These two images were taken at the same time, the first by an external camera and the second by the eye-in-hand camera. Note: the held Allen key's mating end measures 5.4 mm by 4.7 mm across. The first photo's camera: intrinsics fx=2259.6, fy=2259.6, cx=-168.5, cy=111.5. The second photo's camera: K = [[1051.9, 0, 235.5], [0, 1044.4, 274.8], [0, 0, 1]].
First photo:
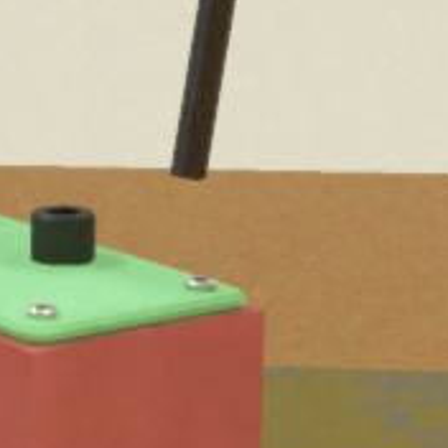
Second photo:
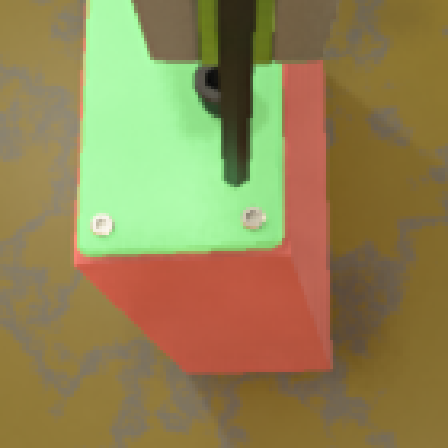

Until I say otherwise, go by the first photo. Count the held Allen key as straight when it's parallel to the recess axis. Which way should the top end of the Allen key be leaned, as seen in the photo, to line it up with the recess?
Left

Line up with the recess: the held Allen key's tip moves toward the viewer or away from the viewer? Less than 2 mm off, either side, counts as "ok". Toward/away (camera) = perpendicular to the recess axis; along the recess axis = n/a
Away

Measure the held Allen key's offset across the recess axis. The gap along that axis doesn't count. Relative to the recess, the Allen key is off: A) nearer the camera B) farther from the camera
A

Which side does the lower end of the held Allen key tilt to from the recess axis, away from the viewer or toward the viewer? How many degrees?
4 degrees toward

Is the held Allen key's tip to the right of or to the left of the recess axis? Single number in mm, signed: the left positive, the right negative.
-18.5
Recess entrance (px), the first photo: (63, 211)
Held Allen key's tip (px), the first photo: (187, 177)
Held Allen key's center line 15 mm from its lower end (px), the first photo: (204, 76)
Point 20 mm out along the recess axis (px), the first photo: (64, 83)
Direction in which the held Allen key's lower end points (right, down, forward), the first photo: [-0.14, 0.98, 0.12]
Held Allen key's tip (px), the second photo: (236, 174)
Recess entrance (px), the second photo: (218, 77)
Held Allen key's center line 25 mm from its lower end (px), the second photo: (236, 118)
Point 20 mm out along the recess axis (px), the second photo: (198, 24)
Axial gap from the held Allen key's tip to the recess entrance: 8.8 mm
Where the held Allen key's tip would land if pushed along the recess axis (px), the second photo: (243, 192)
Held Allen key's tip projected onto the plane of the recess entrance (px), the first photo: (186, 236)

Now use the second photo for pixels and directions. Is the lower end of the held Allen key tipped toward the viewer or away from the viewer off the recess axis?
Away

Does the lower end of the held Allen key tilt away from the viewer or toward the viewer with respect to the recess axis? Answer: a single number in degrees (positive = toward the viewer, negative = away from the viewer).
-5
